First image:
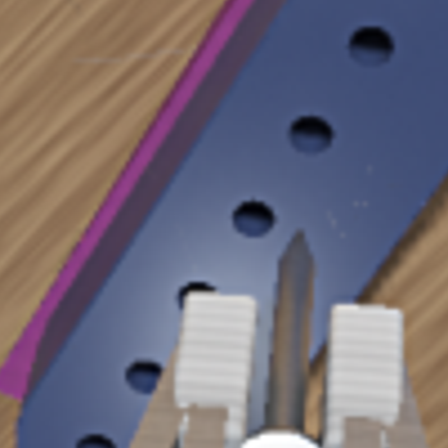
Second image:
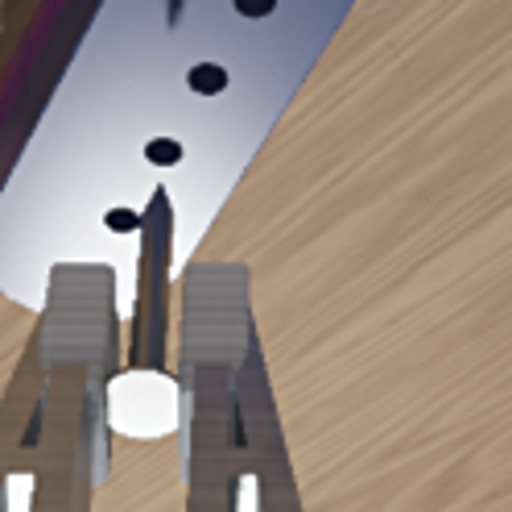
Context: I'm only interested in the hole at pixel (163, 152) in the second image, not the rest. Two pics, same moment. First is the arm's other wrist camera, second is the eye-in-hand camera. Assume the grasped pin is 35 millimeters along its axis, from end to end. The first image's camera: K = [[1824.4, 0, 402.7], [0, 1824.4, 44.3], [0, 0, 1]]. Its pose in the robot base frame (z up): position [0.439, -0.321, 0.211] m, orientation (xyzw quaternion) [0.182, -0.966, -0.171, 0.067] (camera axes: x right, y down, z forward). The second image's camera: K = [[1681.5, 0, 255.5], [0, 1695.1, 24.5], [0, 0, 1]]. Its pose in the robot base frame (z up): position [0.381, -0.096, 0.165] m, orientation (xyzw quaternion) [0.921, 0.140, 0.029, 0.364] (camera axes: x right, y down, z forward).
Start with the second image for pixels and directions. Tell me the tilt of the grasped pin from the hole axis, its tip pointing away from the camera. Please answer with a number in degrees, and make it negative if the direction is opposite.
5.8
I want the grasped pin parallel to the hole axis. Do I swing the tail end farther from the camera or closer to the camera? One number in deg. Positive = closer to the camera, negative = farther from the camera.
-5.8
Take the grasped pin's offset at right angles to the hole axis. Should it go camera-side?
No.
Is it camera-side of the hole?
Yes.
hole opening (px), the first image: [310, 134]
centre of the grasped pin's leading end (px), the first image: [299, 230]
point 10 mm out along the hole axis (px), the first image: [307, 180]
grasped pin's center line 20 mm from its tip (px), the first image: [289, 355]
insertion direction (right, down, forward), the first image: [-0.01, -0.44, 0.90]
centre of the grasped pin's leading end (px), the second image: [160, 183]
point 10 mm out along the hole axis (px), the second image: [159, 209]
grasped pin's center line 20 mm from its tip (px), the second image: [151, 299]
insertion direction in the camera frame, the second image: [0.00, -0.61, 0.79]
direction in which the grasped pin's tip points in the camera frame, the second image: [0.00, -0.52, 0.85]
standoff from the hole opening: 11.5 mm
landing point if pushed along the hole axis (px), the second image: [165, 118]
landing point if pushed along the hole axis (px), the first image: [303, 176]
